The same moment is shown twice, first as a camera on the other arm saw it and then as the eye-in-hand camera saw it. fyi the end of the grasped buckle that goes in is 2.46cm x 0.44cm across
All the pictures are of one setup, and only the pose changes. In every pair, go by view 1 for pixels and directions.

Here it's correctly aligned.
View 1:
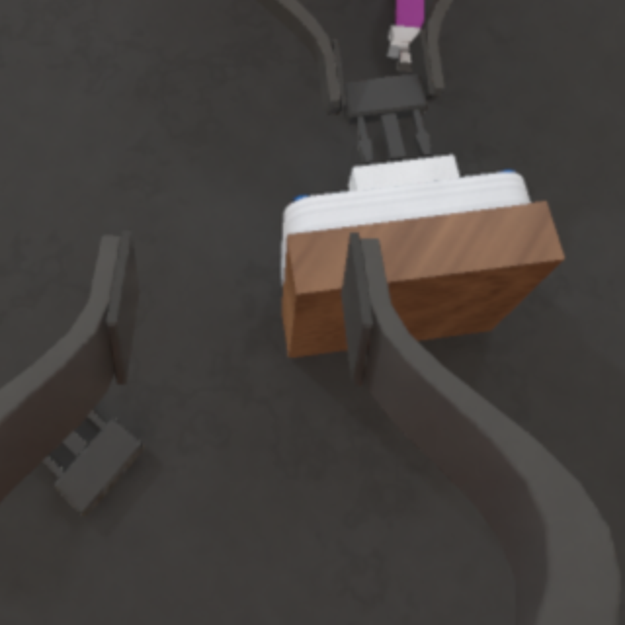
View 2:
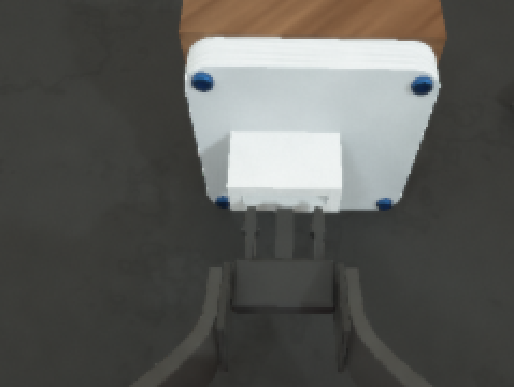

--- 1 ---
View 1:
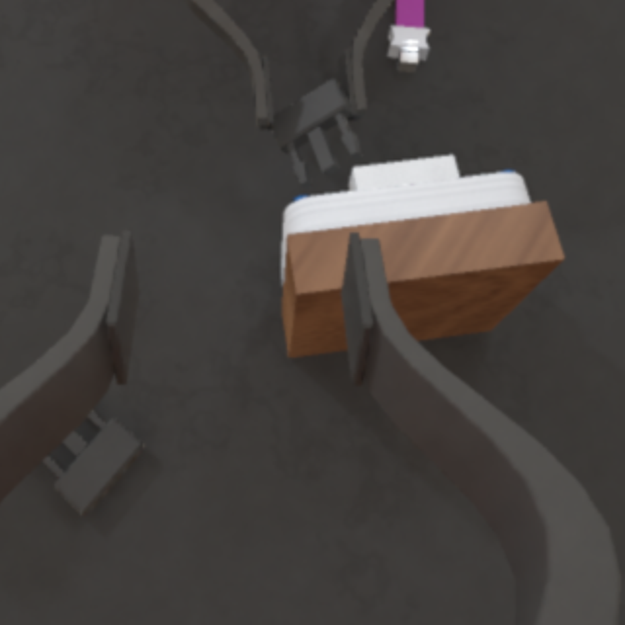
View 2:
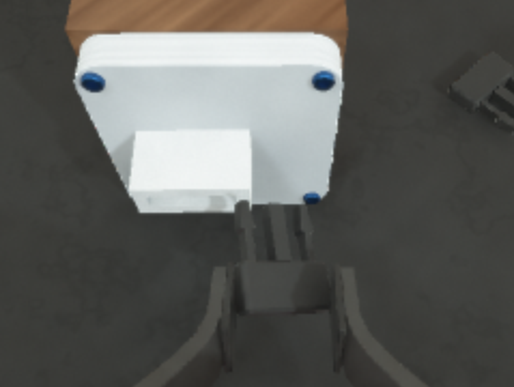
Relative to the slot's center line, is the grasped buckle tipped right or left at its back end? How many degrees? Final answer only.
Left, 9°
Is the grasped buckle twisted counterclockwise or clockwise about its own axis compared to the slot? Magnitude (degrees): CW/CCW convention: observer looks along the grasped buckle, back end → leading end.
Clockwise, 31°
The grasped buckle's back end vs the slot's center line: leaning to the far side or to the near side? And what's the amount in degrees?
Far side, 8°

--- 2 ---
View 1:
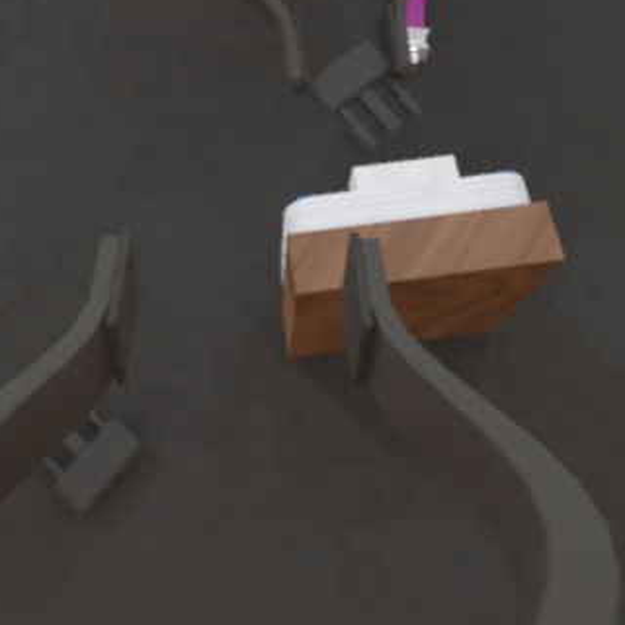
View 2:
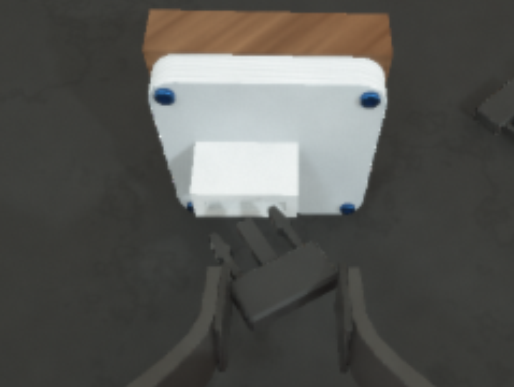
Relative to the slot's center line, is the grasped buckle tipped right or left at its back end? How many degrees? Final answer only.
Left, 27°
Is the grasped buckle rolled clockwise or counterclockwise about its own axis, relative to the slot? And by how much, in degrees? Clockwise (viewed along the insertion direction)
0°
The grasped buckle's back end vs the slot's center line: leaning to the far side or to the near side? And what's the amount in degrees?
Near side, 16°

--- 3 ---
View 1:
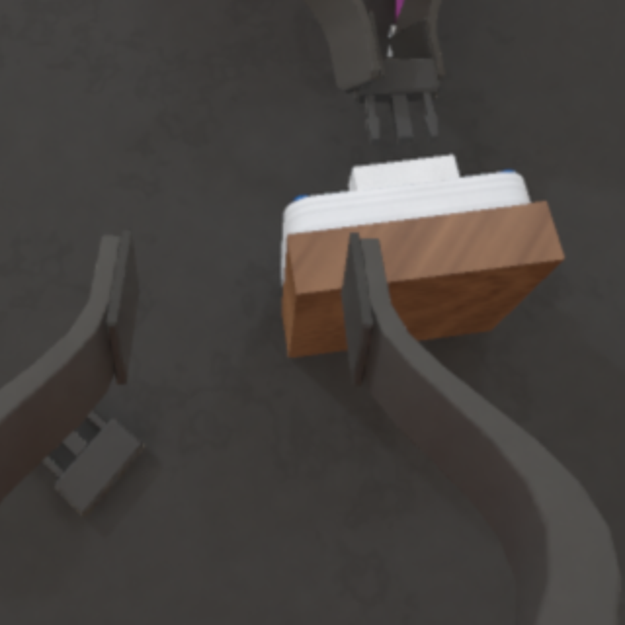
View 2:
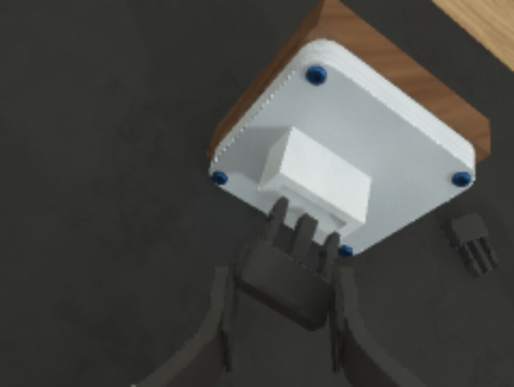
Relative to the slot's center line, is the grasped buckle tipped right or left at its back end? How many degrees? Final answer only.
Right, 4°
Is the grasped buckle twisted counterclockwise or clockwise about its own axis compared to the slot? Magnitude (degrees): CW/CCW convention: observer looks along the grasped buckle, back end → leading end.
Counterclockwise, 1°
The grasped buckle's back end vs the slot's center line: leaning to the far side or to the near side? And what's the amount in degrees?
Far side, 4°
